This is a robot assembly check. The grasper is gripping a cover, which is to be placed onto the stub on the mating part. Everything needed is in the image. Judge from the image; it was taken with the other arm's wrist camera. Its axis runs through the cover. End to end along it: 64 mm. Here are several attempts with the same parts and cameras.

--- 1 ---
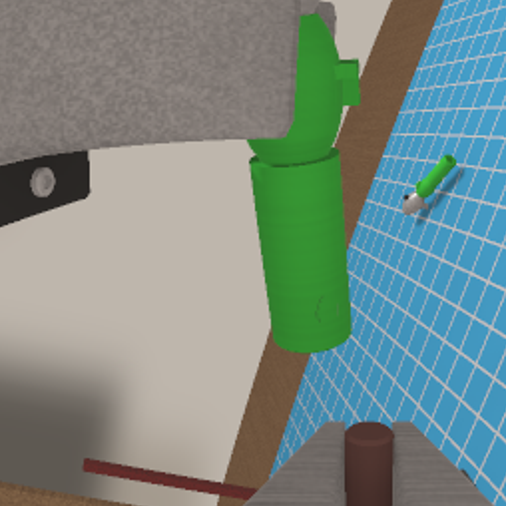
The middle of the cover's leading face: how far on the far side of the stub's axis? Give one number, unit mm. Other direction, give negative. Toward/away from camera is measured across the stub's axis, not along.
9
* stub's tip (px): (369, 430)
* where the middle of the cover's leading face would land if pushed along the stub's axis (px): (315, 402)

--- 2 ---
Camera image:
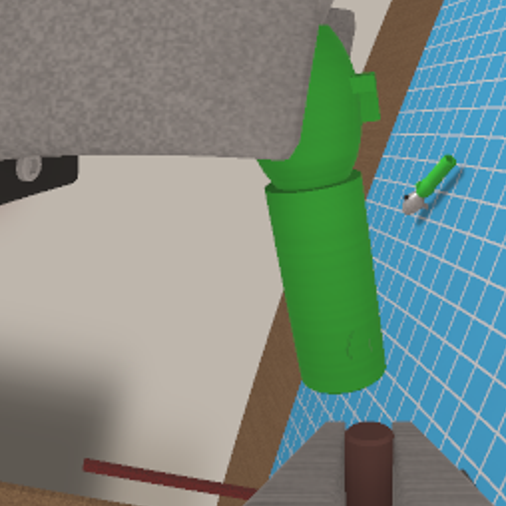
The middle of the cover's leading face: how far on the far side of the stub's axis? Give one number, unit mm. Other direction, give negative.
1
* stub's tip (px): (369, 430)
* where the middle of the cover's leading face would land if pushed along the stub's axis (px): (344, 428)

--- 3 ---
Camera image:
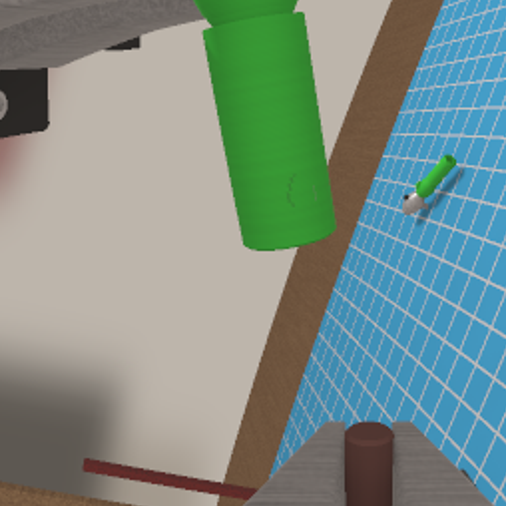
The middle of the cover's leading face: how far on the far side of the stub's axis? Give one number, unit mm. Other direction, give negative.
-1
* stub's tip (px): (369, 430)
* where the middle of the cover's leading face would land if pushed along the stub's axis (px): (298, 436)

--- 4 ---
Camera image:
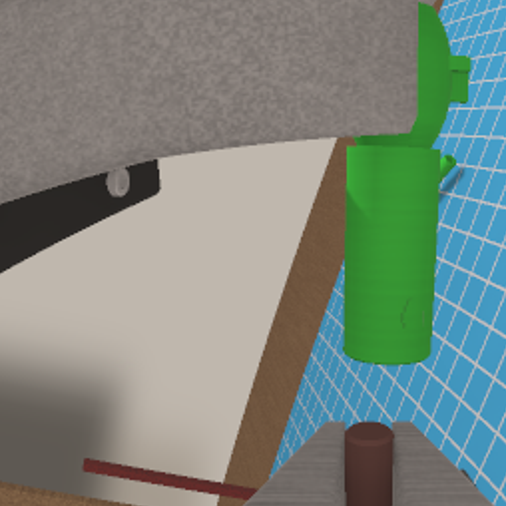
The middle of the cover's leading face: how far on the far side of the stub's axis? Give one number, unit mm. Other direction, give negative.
0
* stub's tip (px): (369, 430)
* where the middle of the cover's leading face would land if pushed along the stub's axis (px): (385, 432)

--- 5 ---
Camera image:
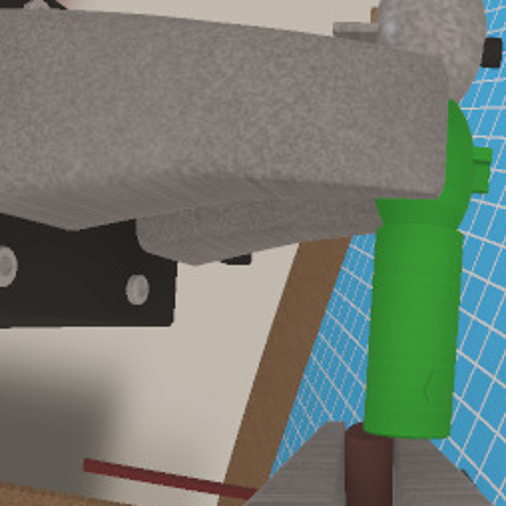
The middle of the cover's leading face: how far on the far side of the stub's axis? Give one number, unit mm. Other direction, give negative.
-4
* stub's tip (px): (369, 430)
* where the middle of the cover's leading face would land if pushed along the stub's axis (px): (406, 448)

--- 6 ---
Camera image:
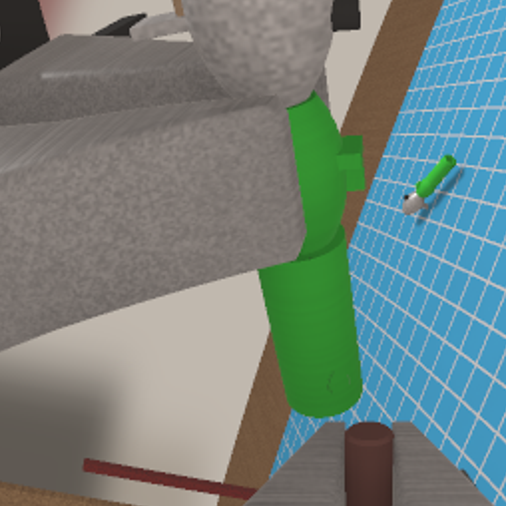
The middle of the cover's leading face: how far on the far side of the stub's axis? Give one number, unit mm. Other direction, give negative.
7
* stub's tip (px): (369, 430)
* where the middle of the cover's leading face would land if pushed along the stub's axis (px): (325, 406)

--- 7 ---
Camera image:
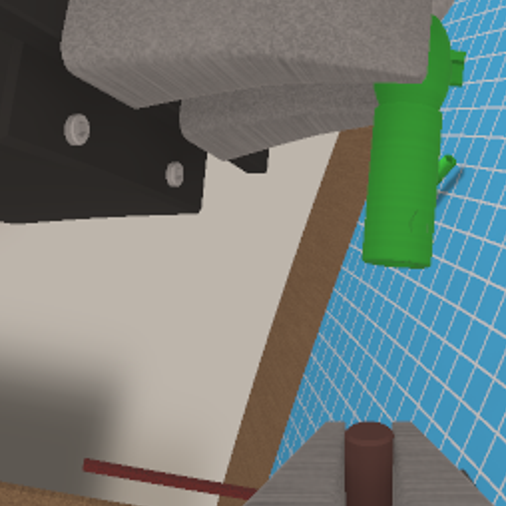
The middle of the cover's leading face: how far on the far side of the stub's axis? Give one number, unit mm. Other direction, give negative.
24
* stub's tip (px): (369, 430)
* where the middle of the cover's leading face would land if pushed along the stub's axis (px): (394, 361)
